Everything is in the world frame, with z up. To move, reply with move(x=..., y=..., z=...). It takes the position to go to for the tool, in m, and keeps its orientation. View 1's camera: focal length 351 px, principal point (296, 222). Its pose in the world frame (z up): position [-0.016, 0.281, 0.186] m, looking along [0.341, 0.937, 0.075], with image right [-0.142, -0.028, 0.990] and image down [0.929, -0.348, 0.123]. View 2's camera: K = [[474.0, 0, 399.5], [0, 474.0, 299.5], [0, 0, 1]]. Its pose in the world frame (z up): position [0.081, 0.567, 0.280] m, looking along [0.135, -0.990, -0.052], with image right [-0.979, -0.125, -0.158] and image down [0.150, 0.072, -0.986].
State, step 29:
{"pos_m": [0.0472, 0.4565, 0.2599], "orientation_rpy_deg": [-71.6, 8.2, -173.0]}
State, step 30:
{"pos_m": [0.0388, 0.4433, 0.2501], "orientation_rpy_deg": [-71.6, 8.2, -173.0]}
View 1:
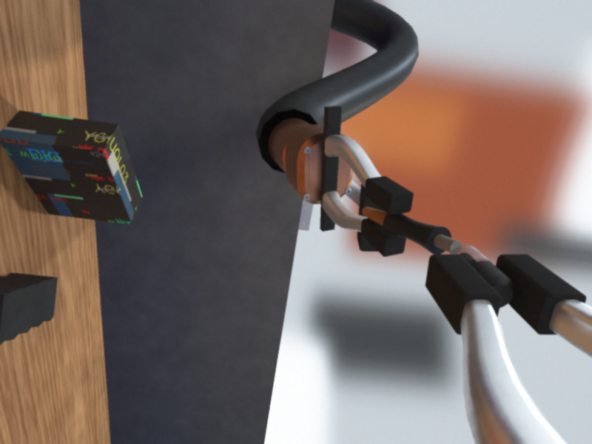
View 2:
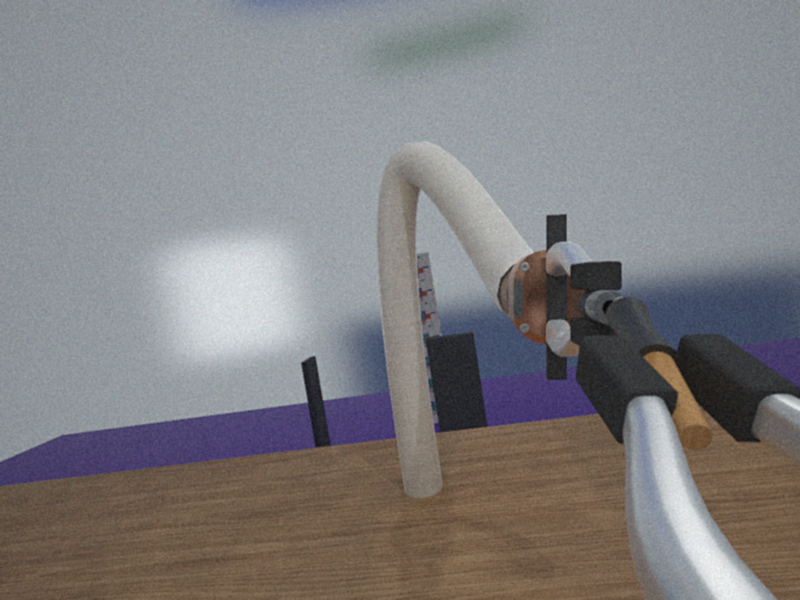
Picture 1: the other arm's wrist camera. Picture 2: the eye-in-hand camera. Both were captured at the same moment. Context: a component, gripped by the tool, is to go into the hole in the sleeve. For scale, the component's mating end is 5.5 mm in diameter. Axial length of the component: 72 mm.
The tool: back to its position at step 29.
move(x=0.0472, y=0.4565, z=0.2599)
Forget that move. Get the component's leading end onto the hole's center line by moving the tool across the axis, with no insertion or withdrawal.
move(x=0.0391, y=0.4434, z=0.2483)
